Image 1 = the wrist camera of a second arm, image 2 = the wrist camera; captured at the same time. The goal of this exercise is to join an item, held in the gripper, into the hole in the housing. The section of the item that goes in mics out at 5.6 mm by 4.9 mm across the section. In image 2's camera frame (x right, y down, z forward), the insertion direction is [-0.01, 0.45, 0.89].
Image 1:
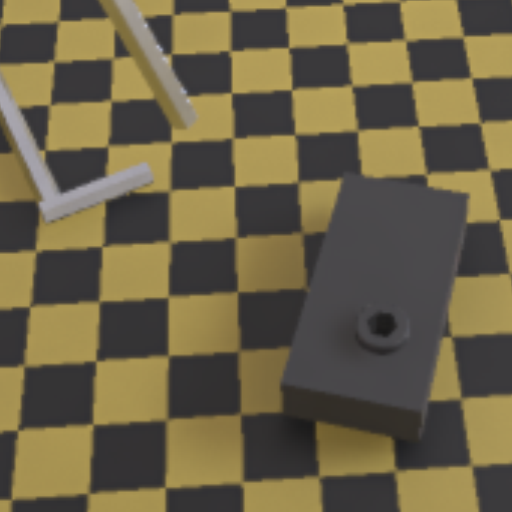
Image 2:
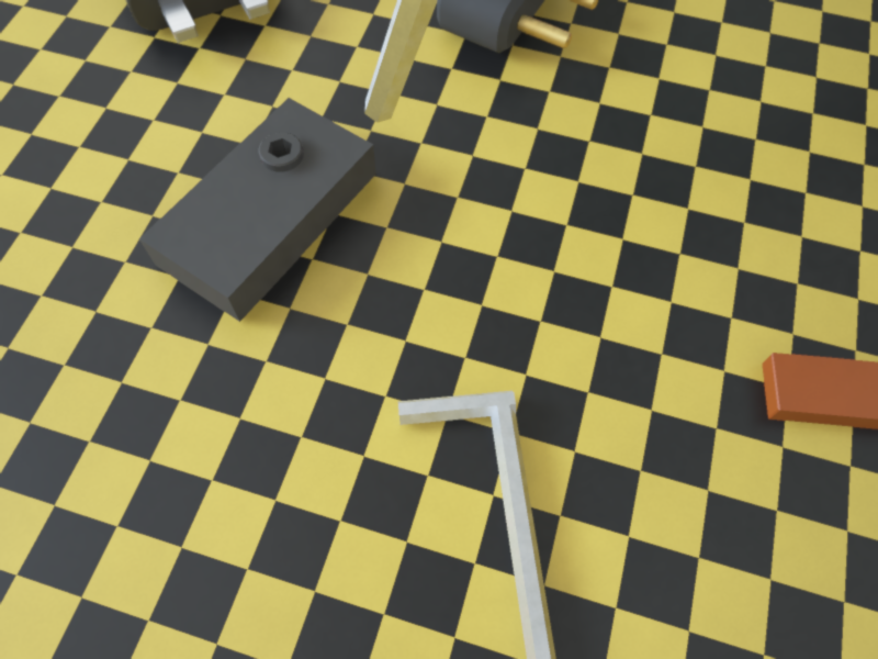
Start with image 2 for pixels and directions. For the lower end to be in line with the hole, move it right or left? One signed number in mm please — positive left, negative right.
21.5
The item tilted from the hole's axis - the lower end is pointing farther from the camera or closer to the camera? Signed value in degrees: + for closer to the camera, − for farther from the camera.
-13
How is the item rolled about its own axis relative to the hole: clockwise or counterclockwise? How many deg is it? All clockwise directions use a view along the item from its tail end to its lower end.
3° counterclockwise
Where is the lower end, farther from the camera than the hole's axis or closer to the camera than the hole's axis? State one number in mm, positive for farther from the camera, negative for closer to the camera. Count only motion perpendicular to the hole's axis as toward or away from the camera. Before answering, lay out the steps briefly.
Image 2: lower end at (378, 110), hole at (280, 147)
Image 1: lower end at (185, 120), hole at (382, 324)
Let g be the gap along the axis, d the offset away from image 2's camera, and s the offset to the right in image 2
s ≈ 21.5 mm
In image 2 it looks 2.7 mm out along the axis: 0.67 g + 0.74 d - 0.06 s = 2.7
In image 1 it looks 36.0 mm out along the axis: 0.56 g - 0.68 d - 0.49 s = 36.0
Solving: g = 42.7 mm, d = -33.3 mm
=> -33.3
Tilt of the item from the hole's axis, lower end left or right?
left
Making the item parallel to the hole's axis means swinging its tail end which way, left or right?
left
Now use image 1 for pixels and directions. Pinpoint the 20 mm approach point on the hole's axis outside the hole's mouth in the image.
(383, 264)
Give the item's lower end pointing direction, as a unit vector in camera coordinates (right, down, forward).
[0.32, 0.70, 0.64]
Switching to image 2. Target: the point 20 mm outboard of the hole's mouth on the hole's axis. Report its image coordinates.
(263, 87)
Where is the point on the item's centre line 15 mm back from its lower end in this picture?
(396, 58)
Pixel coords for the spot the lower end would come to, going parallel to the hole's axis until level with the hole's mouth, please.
(389, 243)
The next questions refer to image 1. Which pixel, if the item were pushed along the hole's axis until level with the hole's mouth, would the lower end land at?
(204, 259)
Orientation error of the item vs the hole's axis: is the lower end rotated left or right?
right
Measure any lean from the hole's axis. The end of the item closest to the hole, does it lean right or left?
It leans right.
